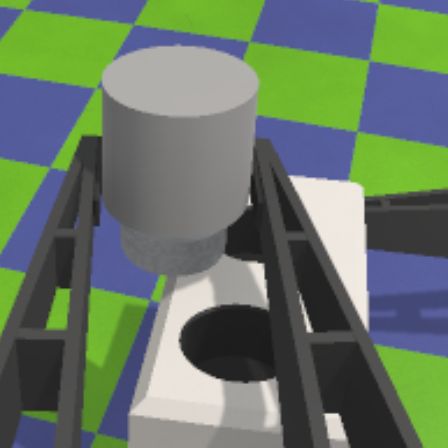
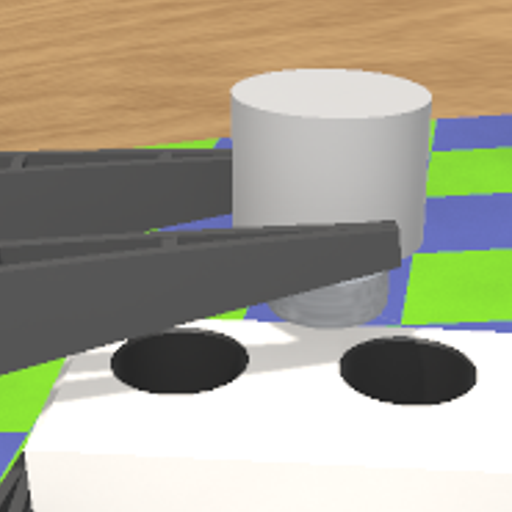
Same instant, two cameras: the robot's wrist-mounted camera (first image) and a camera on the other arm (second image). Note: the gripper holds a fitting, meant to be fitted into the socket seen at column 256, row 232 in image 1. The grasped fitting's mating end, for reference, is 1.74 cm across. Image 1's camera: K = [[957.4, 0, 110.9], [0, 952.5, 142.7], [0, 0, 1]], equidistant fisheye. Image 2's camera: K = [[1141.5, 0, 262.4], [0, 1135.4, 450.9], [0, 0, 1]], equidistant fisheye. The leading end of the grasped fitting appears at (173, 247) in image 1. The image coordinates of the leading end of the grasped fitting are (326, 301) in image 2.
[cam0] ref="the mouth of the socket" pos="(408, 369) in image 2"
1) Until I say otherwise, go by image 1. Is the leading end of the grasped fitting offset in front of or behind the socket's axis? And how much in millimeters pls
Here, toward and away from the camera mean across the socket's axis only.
in front, 10.5 mm
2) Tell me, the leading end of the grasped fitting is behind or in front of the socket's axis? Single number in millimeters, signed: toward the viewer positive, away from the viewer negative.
10.5
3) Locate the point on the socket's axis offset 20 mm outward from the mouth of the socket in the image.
(265, 132)
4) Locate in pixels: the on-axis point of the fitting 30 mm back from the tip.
(180, 84)
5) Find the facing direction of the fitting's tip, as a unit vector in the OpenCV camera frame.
[0.00, 0.88, 0.47]
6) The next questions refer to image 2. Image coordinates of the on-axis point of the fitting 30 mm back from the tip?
(331, 98)
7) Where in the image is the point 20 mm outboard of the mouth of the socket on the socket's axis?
(418, 230)
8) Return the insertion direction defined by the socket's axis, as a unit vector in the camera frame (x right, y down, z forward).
[0.00, 0.83, 0.56]
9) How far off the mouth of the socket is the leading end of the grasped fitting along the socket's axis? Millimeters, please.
2.8 mm
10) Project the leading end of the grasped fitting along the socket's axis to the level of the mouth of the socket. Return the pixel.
(325, 319)
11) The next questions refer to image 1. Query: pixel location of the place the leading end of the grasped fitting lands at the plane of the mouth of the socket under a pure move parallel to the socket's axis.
(172, 260)
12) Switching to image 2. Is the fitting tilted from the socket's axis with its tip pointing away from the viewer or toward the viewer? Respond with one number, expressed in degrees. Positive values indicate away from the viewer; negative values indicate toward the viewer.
0
